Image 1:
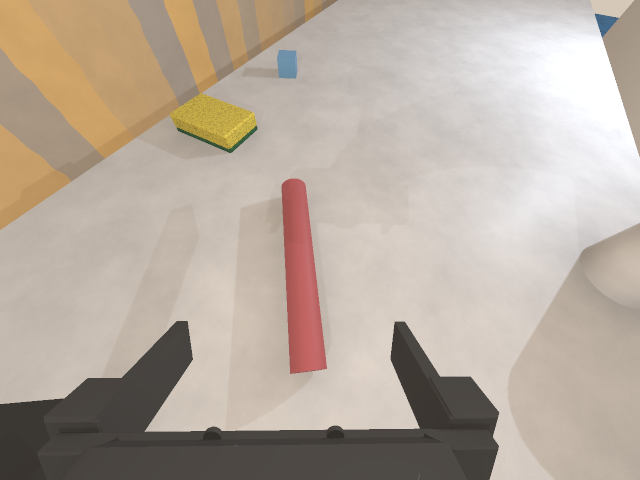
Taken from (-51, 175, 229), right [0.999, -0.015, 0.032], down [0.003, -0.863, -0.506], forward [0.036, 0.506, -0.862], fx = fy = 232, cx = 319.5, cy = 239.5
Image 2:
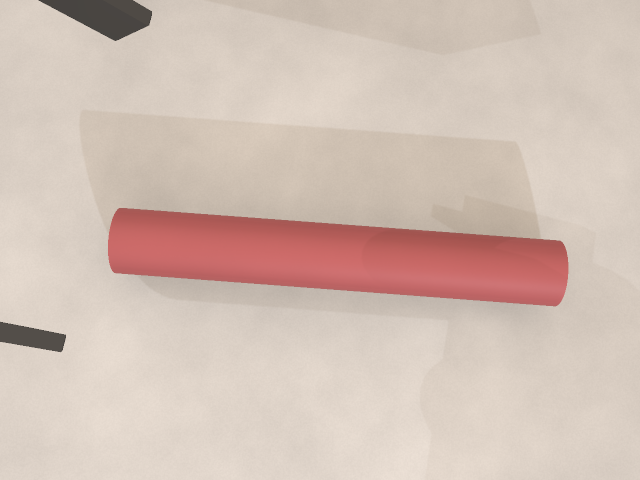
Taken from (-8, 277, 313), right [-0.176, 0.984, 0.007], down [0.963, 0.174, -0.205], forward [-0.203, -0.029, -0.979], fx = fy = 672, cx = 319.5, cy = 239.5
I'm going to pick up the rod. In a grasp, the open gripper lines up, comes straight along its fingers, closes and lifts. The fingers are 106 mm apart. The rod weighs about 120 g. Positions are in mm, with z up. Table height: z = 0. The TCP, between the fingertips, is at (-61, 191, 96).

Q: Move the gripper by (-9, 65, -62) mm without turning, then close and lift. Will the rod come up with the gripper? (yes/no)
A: no

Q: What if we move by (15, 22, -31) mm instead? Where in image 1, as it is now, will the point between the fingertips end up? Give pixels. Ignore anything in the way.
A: (319, 310)

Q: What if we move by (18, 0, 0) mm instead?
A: (326, 339)

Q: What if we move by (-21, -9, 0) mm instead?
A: (250, 359)

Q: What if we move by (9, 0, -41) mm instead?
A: (310, 347)

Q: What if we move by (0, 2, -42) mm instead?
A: (297, 345)

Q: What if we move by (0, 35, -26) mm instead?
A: (297, 291)

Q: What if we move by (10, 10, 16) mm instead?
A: (312, 313)

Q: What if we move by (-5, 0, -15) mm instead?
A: (286, 344)
